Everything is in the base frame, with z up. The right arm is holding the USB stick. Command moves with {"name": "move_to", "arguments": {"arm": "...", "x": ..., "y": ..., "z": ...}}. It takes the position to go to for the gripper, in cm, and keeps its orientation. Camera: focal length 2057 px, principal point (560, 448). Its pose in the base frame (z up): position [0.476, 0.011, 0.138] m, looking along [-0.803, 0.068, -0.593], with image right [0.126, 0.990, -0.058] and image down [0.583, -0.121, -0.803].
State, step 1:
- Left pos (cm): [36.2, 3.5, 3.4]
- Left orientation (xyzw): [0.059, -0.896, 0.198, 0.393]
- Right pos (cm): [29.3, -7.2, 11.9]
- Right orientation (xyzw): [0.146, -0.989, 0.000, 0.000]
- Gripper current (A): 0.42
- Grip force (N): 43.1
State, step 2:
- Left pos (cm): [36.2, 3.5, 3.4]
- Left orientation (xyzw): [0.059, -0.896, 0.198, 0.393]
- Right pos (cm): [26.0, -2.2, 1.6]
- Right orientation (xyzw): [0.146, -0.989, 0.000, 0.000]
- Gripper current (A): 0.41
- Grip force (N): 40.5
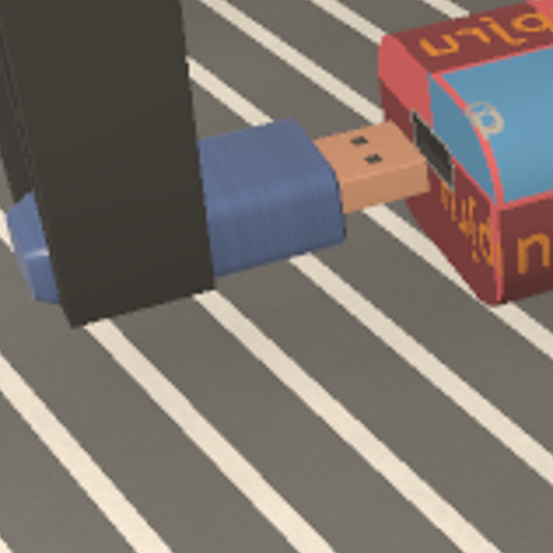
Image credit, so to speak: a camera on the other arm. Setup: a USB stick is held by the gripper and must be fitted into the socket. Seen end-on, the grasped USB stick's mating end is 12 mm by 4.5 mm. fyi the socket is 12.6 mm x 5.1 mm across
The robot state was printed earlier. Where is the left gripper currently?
[36.2, 3.5, 3.4]
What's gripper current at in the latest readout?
0.41 A
